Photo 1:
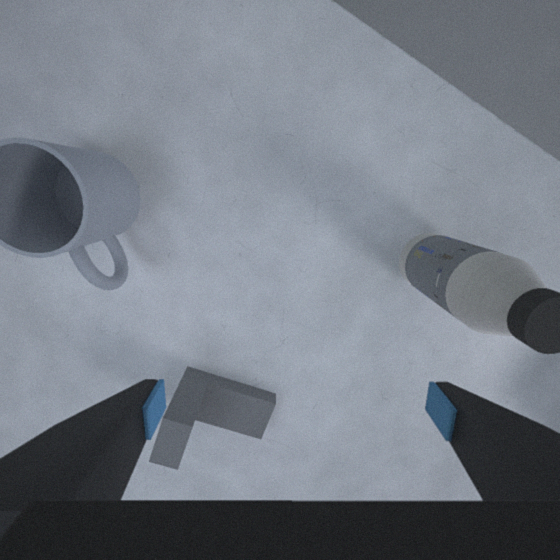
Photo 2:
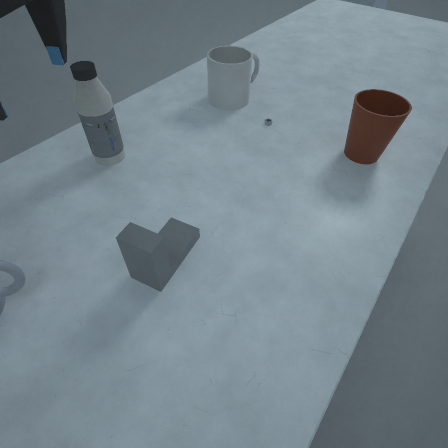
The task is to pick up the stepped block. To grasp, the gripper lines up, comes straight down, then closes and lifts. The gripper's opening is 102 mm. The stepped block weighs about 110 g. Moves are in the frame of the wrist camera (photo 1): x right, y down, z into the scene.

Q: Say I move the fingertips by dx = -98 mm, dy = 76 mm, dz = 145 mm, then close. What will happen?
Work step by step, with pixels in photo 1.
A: Open fingertips: [104, 427] and [230, 428]
Their height above the table: 55 mm
Way in: clear.
The fingers overlap it by 20 mm from their tips.
Width at the pads: 26 mm
Once gripped, the pads press on it about 10° from head-on.
Weight: about 110 g
Center of mass: [205, 410], 17 mm horizontally from the middle of where it's gripped
The pads can hold that.
Answer: It's held firmly, and lifts cleanly.
